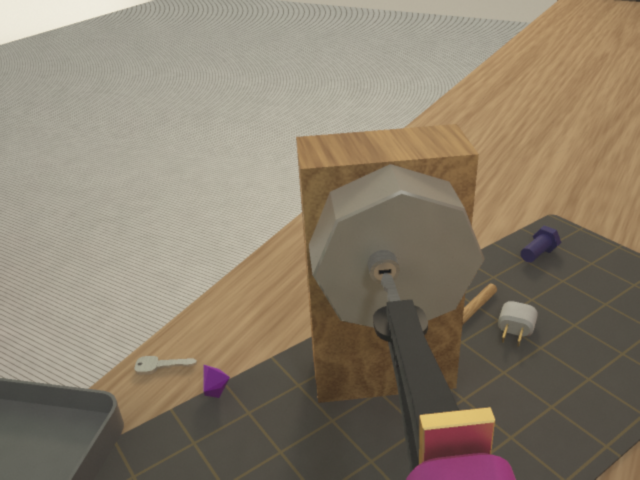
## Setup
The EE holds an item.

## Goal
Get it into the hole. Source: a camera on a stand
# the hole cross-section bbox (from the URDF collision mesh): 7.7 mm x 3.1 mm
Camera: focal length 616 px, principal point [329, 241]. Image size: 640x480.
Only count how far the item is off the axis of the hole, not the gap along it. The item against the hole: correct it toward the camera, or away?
away

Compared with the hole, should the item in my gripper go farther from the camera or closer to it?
It should go farther from the camera.
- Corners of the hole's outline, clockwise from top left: [378, 270], [391, 268], [391, 273], [378, 274]
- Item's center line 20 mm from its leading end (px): [391, 294]
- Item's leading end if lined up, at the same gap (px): [386, 277]
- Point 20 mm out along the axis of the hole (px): [391, 292]
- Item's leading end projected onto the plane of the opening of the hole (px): [383, 269]
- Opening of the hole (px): [384, 271]

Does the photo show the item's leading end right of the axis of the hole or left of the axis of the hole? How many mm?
Left, 0.7 mm
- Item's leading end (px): [384, 275]
